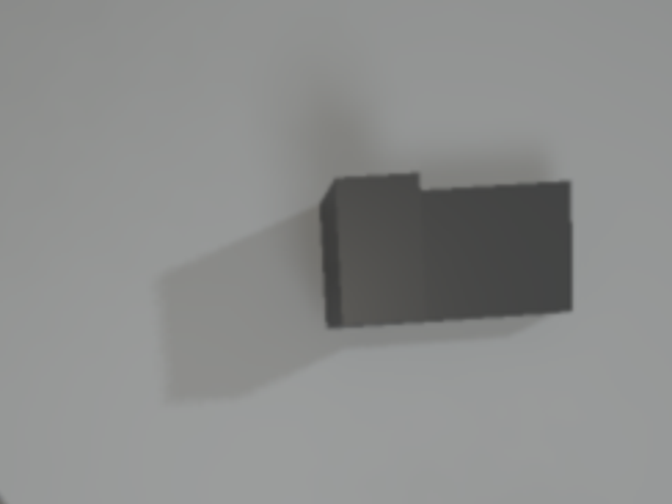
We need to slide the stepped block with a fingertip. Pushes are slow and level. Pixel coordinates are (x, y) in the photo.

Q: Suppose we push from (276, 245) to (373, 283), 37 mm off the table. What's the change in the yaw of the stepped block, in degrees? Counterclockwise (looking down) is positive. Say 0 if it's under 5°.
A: 14
